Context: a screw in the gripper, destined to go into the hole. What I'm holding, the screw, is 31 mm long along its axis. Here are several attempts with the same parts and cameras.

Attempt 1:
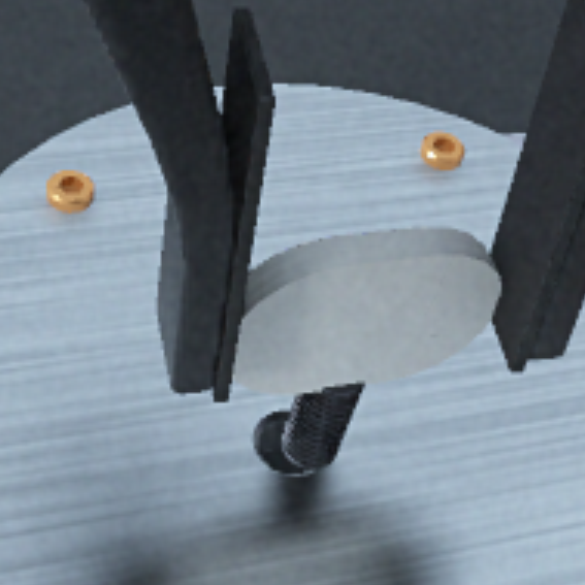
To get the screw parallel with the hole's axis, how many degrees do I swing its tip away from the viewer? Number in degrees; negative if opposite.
-1
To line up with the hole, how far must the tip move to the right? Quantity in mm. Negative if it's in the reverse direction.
-2
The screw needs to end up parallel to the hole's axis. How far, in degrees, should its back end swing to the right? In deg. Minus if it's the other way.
-2
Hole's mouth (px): x=291, y=442

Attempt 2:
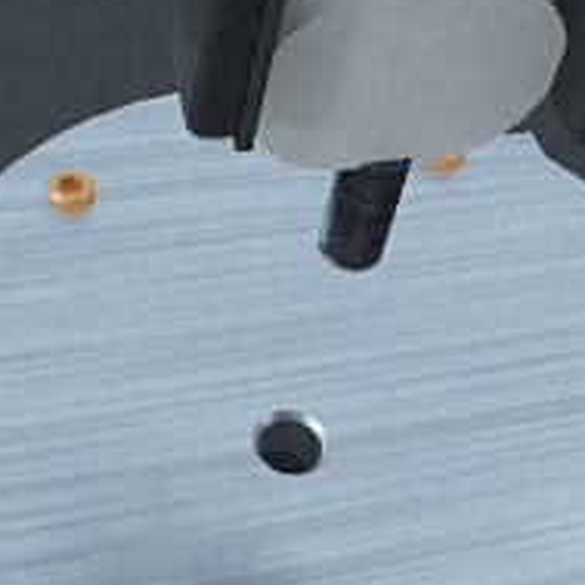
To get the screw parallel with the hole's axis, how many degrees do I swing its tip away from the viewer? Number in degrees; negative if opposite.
0
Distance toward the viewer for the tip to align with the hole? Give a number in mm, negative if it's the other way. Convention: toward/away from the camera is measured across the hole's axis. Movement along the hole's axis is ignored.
0
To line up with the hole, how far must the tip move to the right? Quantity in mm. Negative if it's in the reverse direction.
0
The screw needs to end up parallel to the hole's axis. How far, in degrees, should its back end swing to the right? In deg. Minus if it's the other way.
0
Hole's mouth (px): x=291, y=442

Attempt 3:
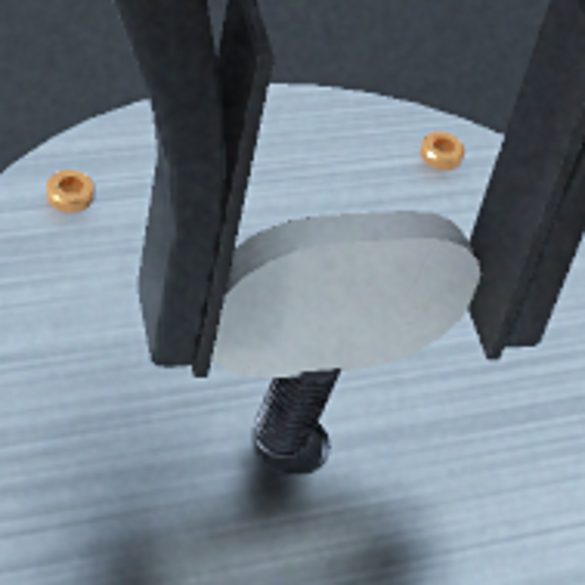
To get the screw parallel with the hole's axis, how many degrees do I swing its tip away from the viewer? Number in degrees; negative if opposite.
2
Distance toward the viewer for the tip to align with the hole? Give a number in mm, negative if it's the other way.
0
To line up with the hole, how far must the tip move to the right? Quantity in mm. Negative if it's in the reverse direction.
1
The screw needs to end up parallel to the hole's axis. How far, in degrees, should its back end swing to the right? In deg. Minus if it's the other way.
-4
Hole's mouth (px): x=291, y=442

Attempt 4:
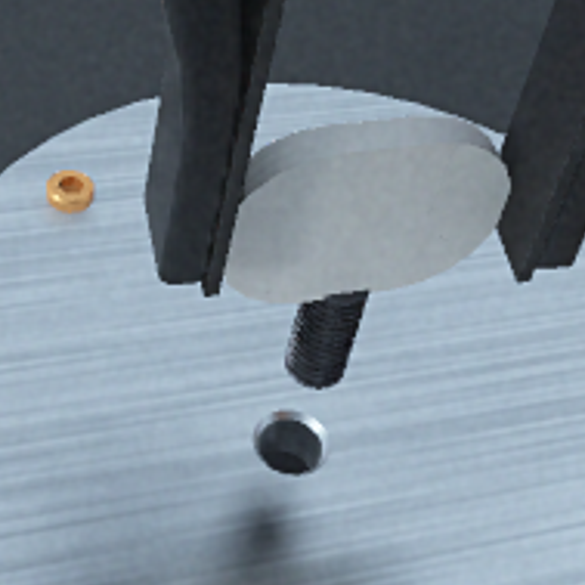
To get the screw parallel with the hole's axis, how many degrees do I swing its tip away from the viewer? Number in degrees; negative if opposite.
0
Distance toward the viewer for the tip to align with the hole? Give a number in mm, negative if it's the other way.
0
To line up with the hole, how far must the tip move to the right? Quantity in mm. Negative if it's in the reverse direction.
0
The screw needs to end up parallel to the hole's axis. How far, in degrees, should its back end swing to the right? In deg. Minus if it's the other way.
0
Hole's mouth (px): x=291, y=442

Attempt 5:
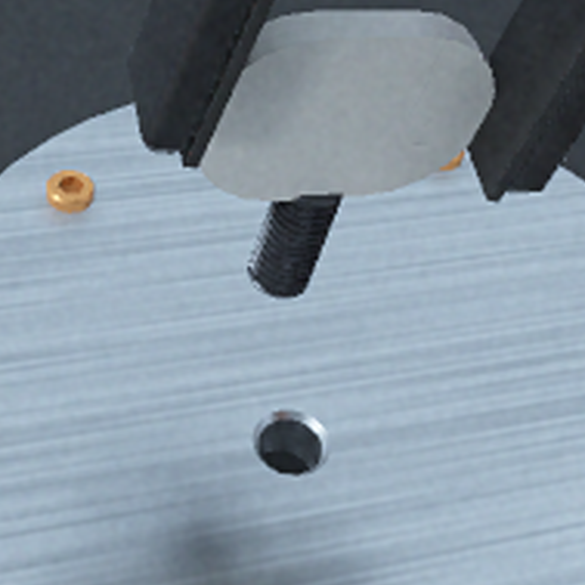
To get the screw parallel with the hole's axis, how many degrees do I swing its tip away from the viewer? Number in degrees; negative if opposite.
2
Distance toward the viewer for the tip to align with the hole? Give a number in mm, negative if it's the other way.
2
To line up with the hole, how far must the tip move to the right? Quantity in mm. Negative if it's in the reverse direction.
6
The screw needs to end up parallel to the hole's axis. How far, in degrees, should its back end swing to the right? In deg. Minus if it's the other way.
-4
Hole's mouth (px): x=291, y=442

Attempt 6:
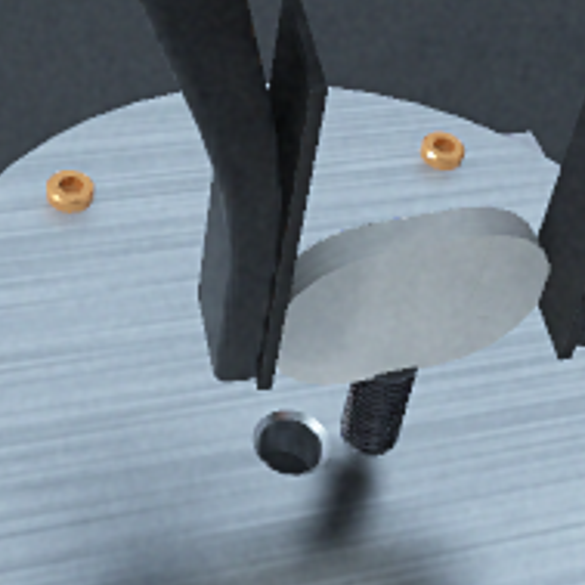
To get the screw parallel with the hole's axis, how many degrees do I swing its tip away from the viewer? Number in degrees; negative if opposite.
-3
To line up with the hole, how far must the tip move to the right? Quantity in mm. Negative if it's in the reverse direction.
-7
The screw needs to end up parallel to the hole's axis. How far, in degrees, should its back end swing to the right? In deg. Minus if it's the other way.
3
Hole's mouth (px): x=291, y=442

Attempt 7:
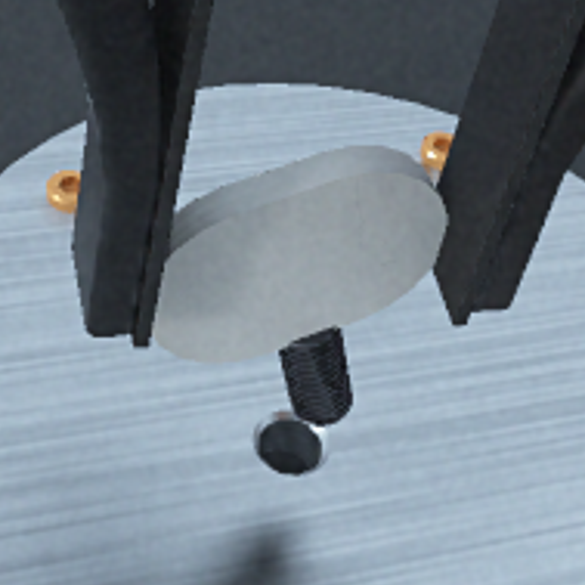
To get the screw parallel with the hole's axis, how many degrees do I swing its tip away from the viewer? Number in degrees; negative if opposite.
-7
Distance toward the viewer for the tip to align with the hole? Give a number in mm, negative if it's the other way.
-4
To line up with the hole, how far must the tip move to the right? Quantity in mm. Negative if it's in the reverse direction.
-2
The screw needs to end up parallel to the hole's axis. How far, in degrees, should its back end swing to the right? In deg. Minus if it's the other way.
16
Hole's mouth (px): x=291, y=442

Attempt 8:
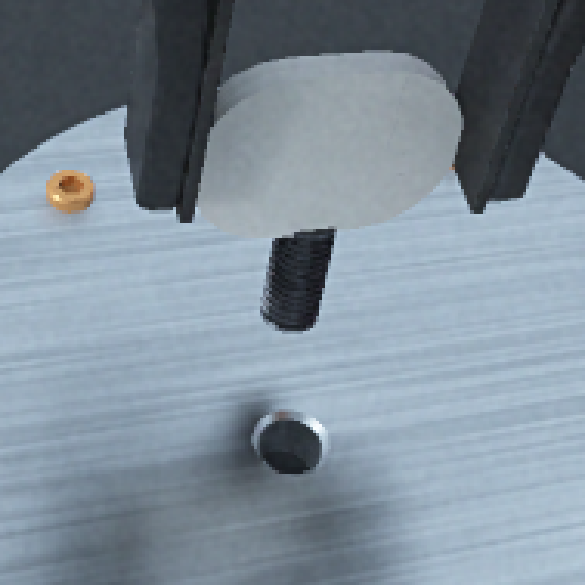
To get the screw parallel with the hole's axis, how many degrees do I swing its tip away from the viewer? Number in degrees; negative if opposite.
6
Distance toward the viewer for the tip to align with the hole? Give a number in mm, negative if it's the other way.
9
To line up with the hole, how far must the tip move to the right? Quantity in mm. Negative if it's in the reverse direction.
4
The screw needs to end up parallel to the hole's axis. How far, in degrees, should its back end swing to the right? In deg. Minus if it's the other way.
3
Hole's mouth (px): x=291, y=442
